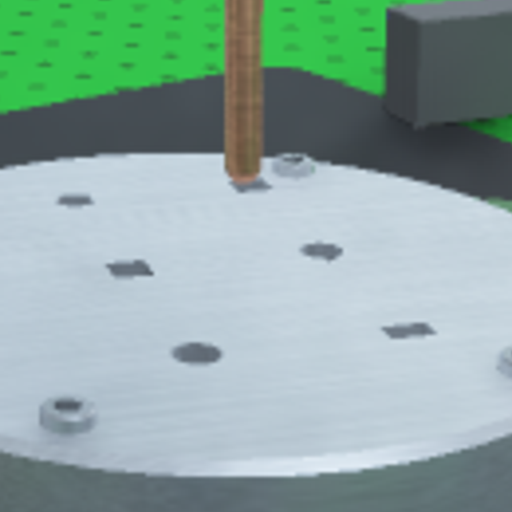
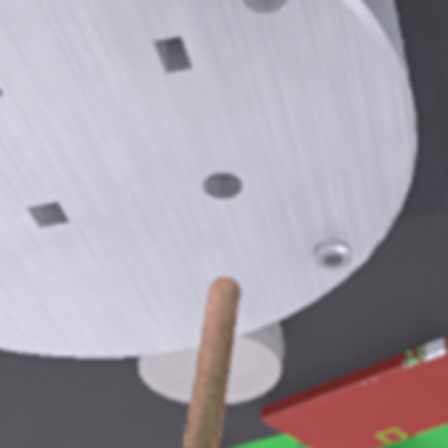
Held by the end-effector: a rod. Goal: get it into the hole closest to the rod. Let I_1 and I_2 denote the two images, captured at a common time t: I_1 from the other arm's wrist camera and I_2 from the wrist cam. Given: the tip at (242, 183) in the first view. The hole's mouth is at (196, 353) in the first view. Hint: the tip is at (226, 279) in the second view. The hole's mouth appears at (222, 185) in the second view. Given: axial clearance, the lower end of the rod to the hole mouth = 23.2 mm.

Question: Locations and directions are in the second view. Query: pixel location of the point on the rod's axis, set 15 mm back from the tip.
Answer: (213, 366)
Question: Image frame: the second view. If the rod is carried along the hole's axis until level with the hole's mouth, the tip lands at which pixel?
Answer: (226, 163)
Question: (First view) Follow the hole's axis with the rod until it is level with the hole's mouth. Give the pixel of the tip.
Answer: (239, 355)
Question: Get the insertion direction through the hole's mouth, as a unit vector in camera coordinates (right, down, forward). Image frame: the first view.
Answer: [0.00, 0.98, 0.21]
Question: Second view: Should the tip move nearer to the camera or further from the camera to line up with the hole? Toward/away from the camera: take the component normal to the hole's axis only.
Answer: Further
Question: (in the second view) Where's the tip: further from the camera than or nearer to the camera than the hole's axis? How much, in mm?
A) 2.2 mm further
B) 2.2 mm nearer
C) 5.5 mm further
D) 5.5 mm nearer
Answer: D
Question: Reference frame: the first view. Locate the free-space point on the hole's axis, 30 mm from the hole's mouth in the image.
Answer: (199, 129)
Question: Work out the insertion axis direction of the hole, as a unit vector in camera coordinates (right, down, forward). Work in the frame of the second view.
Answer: [0.04, -0.90, 0.43]
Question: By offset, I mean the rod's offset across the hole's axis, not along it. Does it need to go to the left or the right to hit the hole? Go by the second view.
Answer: left
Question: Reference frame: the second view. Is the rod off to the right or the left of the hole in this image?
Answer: The right
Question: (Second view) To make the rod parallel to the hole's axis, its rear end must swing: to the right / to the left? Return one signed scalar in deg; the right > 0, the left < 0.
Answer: 7
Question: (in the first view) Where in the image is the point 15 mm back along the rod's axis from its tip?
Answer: (243, 65)
